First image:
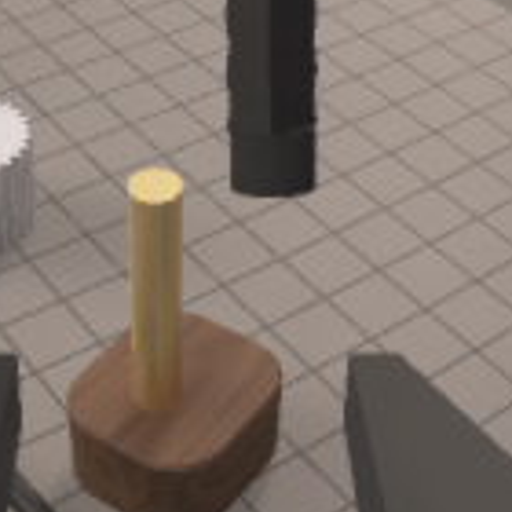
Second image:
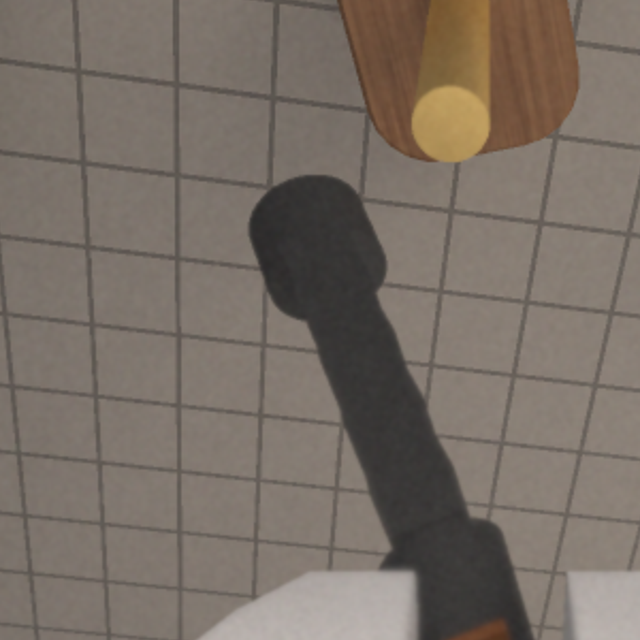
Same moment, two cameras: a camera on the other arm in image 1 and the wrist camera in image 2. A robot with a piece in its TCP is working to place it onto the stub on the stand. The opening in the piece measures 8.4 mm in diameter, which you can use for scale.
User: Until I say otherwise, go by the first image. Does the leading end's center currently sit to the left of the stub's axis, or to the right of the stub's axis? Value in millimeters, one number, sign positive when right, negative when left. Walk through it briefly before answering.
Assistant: Leading end at (273, 189), stub at (154, 185)
Gap along the axis ≈ 3.3 mm
Pushed straight on, it lands at (272, 207)
Its miss has a component of 118.3 px right
Scale that way ≈ 7.15 px/mm
Offset = 118.3 / 7.15 = 16.5 mm
Final answer: 16.5
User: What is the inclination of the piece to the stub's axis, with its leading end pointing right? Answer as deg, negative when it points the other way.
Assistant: 2
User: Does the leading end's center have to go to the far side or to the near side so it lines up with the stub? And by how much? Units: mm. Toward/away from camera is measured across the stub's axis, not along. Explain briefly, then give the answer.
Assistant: The first image: leading end at (273, 189), stub at (154, 185)
The second image: leading end at (305, 220), stub at (450, 125)
Let g be the gap along the axis, d the offset away from the first image's camera, and s the offset to the right in the first image
s ≈ 16.5 mm
In the first image it looks -0.7 mm out along the axis: 0.79 g + 0.62 d - 0.04 s = -0.7
In the second image it looks -13.8 mm across the axis (right is positive): 0.78 d - 0.62 s = -13.8
Solving: g = 3.5 mm, d = -4.6 mm
Final answer: far side, 4.6 mm
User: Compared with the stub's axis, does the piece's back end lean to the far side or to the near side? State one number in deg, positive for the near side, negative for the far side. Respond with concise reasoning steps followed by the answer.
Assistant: If it were straight, the piece would be seen about 52° from end-on
It's seen about 78° from end-on
Its back end leans 78 - 52 = 26° to the far side, so its leading end points to the near side
Final answer: -26
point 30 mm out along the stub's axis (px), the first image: (152, 1)
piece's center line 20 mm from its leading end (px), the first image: (272, 43)
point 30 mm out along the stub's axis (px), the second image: (440, 257)
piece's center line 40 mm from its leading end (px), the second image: (429, 529)
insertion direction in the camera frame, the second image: [0.00, -0.57, 0.82]
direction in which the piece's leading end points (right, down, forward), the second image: [-0.34, -0.74, 0.57]
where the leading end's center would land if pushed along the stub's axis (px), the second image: (309, 207)
